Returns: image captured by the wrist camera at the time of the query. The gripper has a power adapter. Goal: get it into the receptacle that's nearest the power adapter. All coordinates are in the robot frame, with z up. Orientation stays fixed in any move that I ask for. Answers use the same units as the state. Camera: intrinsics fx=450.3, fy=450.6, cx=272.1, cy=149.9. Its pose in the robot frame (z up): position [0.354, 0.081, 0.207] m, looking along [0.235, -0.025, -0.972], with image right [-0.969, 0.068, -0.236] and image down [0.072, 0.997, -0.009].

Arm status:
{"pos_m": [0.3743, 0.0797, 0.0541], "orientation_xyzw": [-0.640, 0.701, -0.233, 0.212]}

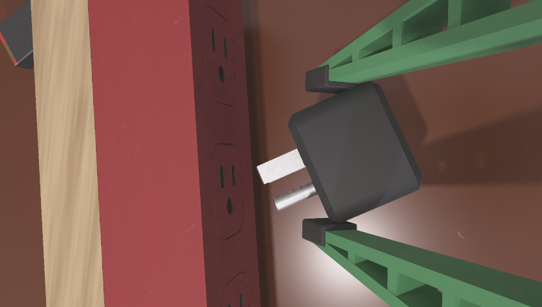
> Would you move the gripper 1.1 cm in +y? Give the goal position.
[0.3743, 0.0907, 0.0541]
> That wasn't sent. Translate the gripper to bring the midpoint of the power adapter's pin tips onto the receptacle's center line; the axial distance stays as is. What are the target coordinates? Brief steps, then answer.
Now at [0.3743, 0.0797, 0.0541]
Move by [0.0000, 0.0001, -0.0078]
x: 0.3743 + 0.0000 = 0.3743
y: 0.0797 + 0.0001 = 0.0798
z: 0.0541 - 0.0078 = 0.0463
Final answer: [0.3743, 0.0798, 0.0463]
